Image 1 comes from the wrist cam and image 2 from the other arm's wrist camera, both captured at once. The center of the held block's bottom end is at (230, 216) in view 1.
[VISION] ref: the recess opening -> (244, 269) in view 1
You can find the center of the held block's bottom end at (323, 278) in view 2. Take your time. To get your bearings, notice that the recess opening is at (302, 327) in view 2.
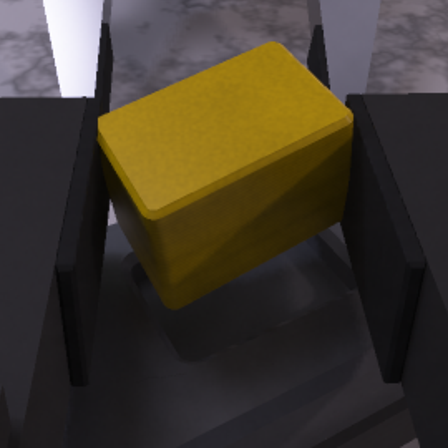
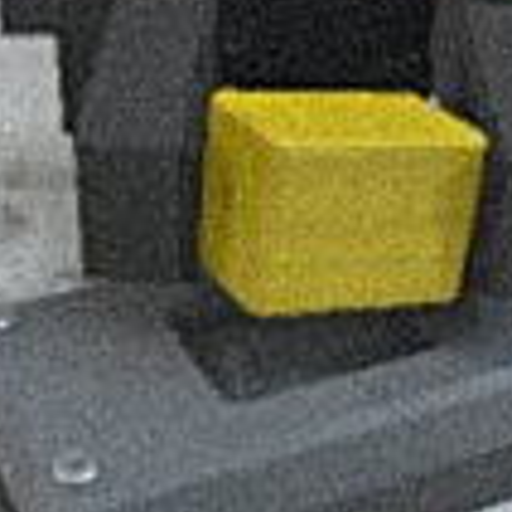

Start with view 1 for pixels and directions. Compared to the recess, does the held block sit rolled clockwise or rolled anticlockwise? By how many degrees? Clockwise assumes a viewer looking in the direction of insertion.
0 deg
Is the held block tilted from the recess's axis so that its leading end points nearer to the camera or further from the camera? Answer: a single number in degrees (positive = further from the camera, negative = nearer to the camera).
11
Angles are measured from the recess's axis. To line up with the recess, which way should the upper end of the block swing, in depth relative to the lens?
Away from the lens
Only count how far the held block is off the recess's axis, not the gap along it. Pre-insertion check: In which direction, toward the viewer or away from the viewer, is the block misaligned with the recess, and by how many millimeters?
Away from the viewer, 2 mm
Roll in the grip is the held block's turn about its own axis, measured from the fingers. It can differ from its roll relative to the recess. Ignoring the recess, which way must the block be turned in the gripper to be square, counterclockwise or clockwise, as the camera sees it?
It must be turned clockwise in the gripper.
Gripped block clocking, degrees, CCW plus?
+27°
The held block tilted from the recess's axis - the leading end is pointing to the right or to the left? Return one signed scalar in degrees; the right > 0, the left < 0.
5
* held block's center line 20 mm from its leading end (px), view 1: (220, 130)
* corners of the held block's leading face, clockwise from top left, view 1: (119, 217), (278, 139), (345, 216), (172, 310)
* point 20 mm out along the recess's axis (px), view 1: (248, 172)
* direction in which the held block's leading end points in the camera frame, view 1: [0.11, 0.75, 0.65]
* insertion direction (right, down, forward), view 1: [0.01, 0.87, 0.50]
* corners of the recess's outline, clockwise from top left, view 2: (168, 313), (364, 264), (438, 341), (229, 400)
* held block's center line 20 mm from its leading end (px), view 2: (349, 136)
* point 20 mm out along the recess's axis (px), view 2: (310, 204)
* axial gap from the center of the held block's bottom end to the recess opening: 10 mm
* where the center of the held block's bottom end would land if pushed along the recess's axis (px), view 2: (318, 335)
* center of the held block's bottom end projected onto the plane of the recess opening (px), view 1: (228, 260)
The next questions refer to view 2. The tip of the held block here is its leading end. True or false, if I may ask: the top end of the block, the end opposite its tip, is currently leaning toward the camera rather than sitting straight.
False
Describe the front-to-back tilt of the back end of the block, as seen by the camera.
Leaning away from the camera
